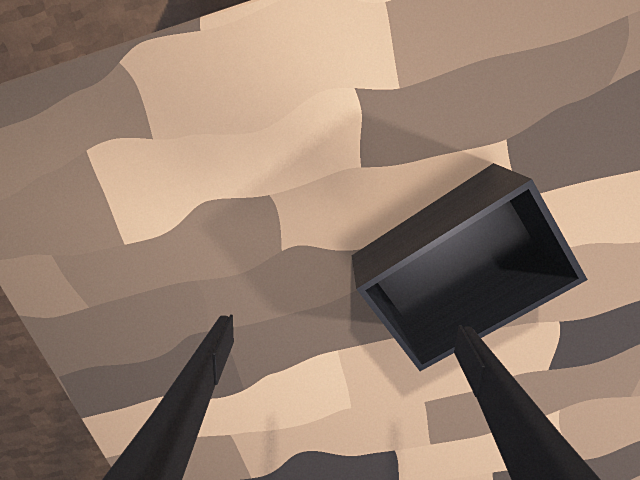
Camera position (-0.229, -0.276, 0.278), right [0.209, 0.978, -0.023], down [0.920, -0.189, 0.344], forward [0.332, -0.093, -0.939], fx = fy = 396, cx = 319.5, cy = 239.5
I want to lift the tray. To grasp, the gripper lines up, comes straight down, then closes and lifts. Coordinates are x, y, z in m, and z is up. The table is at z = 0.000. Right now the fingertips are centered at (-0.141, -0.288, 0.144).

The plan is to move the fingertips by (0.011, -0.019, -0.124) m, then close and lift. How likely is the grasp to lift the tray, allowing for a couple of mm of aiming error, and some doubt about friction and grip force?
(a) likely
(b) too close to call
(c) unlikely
c

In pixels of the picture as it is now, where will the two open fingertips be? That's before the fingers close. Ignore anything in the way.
(252, 248) and (377, 254)
